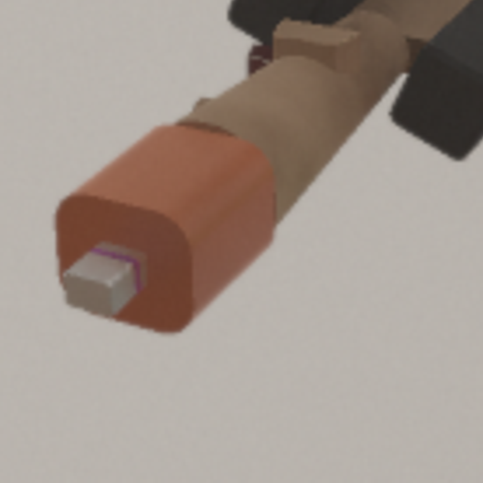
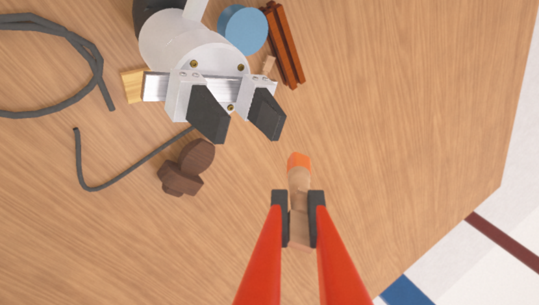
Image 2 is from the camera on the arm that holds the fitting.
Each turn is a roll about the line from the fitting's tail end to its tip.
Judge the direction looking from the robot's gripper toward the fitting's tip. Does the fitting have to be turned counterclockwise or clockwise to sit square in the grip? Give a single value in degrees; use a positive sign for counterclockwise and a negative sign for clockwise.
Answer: 23

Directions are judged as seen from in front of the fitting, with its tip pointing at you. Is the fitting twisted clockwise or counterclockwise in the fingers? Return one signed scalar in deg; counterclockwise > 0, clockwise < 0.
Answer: 23

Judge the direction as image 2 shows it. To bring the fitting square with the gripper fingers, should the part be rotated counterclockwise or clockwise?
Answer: counterclockwise
